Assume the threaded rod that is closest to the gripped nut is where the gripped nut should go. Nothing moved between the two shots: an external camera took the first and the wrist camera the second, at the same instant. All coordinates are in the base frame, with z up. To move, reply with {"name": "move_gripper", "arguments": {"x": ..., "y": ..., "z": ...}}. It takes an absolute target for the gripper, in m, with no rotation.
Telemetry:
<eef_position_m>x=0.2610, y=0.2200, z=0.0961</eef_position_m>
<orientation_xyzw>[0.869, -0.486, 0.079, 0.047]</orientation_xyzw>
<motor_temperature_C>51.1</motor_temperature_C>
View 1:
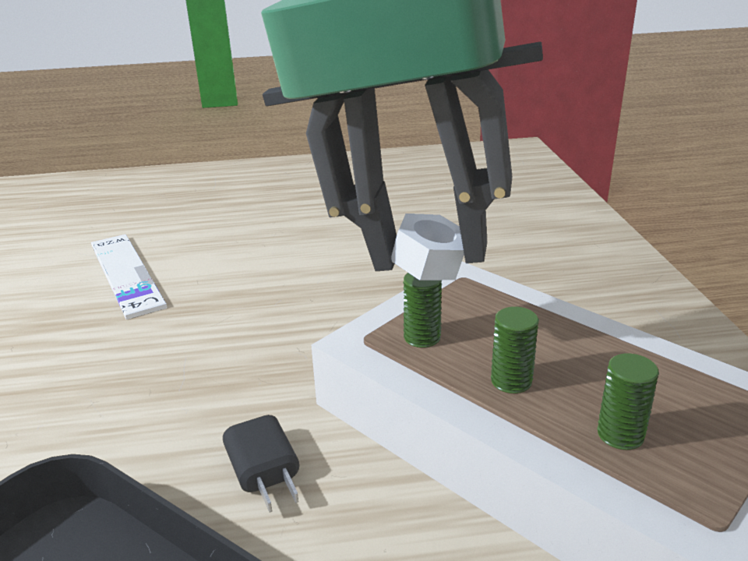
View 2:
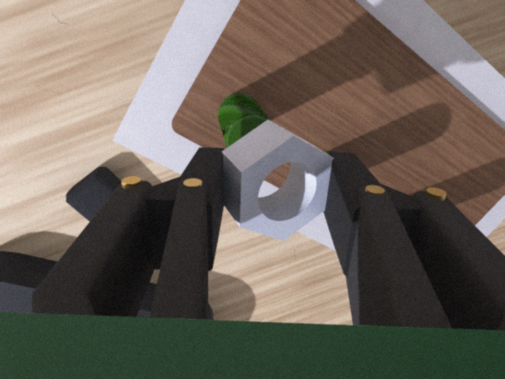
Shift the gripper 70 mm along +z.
{"name": "move_gripper", "arguments": {"x": 0.2610, "y": 0.2200, "z": 0.1661}}
